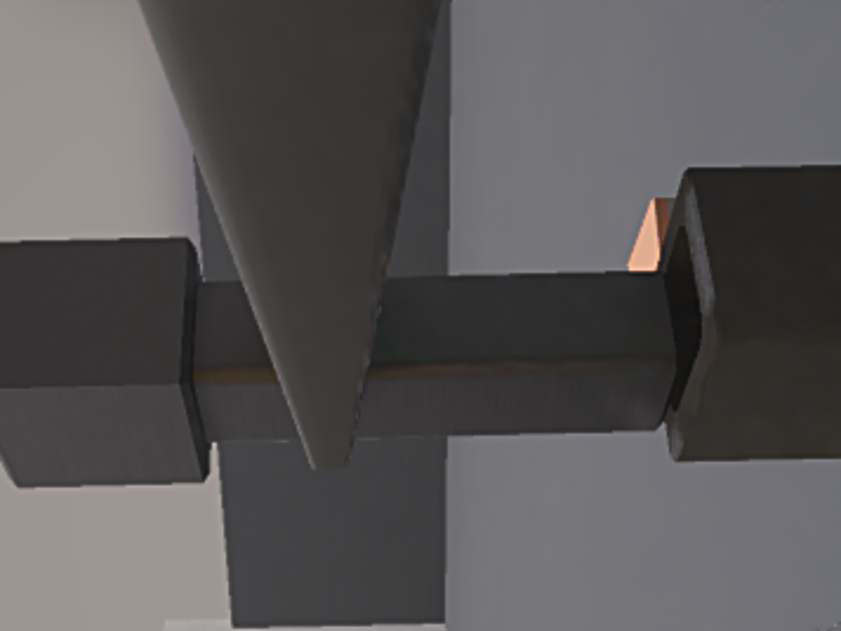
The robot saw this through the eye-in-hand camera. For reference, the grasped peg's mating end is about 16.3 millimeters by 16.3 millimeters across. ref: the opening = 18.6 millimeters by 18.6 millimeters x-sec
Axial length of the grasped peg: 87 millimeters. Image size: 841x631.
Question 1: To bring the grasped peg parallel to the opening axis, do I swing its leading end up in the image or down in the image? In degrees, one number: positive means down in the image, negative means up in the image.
0.2
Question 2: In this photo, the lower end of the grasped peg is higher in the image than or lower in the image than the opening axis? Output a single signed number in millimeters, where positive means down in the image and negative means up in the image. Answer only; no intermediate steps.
4.1
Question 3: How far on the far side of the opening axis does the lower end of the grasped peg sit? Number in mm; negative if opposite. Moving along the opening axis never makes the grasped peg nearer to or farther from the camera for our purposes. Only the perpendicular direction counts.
6.4
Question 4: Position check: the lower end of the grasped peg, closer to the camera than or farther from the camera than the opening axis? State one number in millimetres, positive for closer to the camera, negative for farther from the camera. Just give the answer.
-6.4
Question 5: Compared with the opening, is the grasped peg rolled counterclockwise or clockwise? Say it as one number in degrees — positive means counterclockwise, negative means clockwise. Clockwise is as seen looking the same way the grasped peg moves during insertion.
0.0
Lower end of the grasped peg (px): x=664, y=351
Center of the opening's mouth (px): x=678, y=319
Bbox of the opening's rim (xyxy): [654, 211, 705, 422]
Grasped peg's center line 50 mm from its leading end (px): x=281, y=361
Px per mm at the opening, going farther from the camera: 2.0
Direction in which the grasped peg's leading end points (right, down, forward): [1.00, -0.03, 0.01]
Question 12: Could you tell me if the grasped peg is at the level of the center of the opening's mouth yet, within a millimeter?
Yes
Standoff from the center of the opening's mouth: 0.2 mm
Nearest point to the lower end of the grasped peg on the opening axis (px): x=676, y=319
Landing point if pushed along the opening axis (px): x=665, y=351
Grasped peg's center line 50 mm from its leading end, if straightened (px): x=281, y=359
